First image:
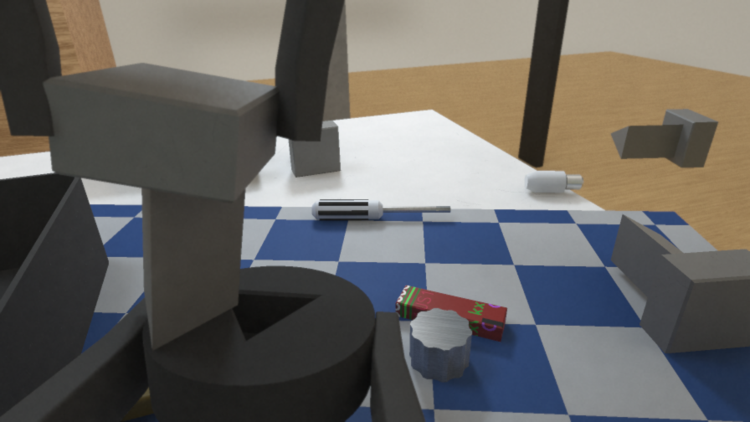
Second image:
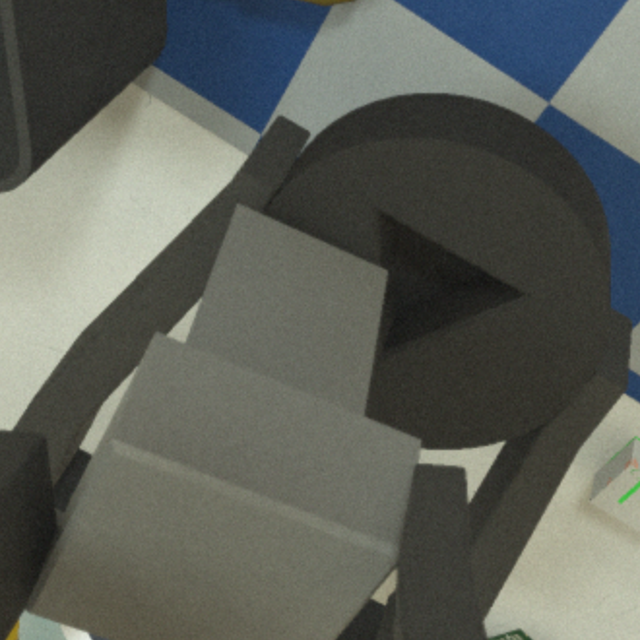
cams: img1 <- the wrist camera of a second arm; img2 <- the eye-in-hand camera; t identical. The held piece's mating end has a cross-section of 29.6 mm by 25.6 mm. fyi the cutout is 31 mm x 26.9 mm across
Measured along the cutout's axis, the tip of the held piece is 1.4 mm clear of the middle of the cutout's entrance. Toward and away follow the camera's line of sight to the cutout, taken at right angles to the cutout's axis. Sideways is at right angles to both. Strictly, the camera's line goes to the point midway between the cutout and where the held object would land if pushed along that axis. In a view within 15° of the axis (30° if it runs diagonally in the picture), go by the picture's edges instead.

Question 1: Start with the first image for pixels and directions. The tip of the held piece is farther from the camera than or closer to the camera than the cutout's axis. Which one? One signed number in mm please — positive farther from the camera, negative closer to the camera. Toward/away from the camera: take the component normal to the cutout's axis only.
-0.4
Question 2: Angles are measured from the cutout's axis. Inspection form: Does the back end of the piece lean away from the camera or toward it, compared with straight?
The back end leans 7° toward the camera.
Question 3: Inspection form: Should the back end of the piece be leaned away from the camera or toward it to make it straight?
The back end should be leaned 7° away from the camera.
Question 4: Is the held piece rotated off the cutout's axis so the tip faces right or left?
left
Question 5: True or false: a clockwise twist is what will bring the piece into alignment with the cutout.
True
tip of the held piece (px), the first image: (179, 313)
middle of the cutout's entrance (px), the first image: (263, 306)
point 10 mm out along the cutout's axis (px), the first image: (262, 277)
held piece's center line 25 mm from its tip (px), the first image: (180, 238)
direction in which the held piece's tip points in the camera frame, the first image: [-0.17, 0.91, 0.38]
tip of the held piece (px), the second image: (295, 269)
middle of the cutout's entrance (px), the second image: (427, 290)
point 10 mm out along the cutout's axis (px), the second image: (419, 320)
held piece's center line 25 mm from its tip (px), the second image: (269, 364)
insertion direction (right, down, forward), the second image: [0.12, -0.47, 0.87]
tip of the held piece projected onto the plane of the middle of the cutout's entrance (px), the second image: (297, 265)
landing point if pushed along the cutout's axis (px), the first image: (180, 317)
